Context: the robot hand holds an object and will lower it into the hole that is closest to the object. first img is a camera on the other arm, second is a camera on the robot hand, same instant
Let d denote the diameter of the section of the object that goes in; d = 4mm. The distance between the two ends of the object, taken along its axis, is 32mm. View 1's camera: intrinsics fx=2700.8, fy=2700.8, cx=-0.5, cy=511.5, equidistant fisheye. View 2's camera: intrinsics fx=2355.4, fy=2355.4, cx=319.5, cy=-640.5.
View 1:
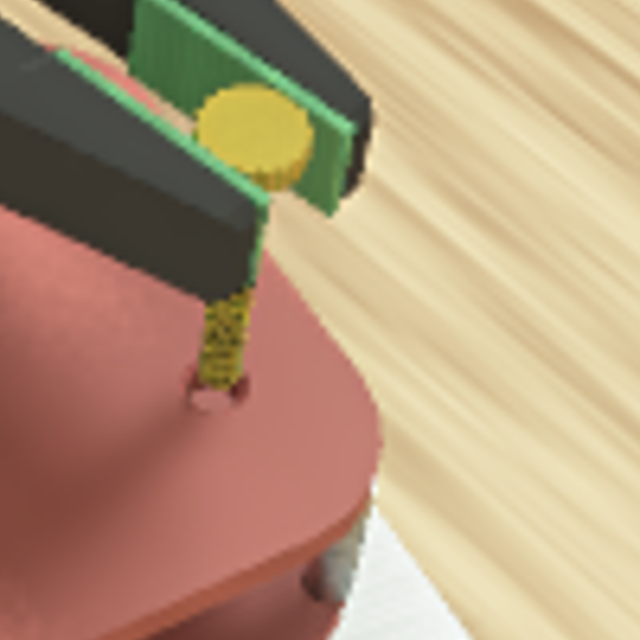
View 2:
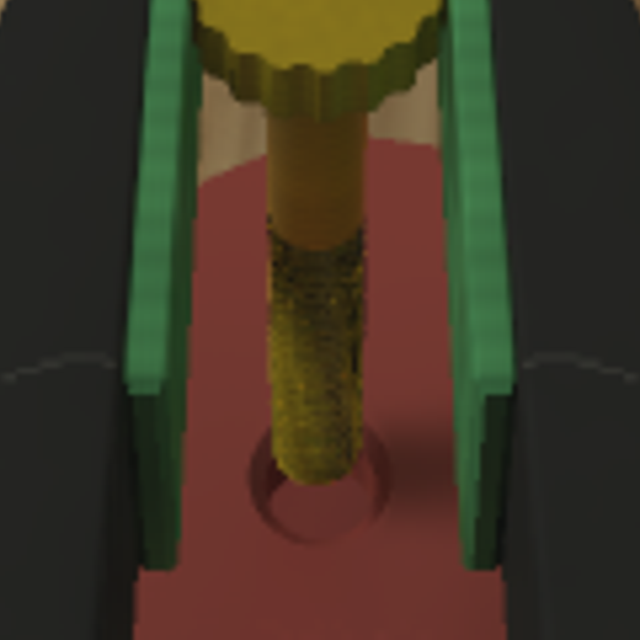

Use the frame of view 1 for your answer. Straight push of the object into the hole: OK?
Yes. It's lined up and straight, so push it straight in.
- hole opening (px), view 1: (214, 385)
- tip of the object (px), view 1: (219, 370)
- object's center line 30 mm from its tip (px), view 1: (250, 147)
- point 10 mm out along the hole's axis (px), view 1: (224, 317)
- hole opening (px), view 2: (320, 475)
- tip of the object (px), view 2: (317, 444)
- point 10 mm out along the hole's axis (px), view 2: (320, 349)
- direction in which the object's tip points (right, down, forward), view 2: [0.00, 0.81, 0.59]
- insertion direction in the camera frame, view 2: [0.00, 0.81, 0.59]
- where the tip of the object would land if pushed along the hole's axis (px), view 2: (317, 472)
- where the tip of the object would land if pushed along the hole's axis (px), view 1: (217, 385)
